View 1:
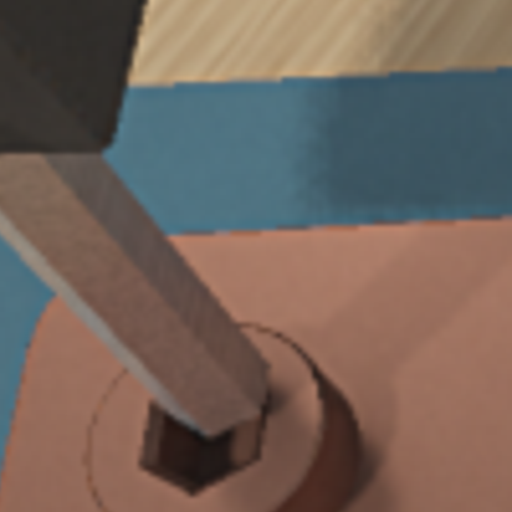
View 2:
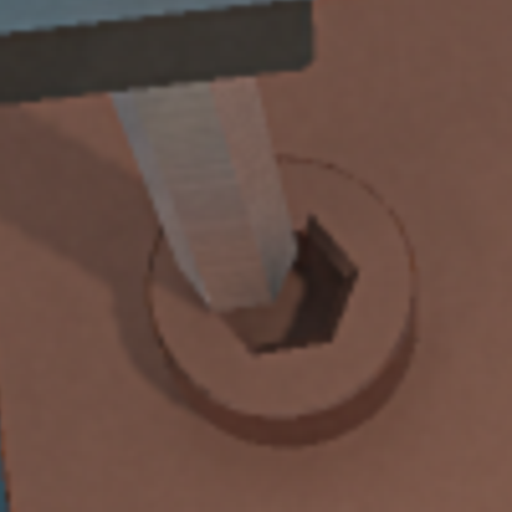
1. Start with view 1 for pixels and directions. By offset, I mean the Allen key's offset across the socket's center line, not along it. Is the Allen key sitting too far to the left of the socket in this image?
No
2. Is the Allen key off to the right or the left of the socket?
It's off to the right.
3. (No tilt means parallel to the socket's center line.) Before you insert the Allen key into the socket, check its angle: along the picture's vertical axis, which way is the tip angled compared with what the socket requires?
Down
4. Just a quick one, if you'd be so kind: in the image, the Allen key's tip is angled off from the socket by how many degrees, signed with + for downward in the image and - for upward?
+2°
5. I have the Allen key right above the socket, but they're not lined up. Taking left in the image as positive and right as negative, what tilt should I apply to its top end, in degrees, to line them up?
2°
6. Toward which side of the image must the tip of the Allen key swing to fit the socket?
Right
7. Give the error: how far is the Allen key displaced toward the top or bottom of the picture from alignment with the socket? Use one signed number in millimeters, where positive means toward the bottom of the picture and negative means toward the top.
-2.8 mm
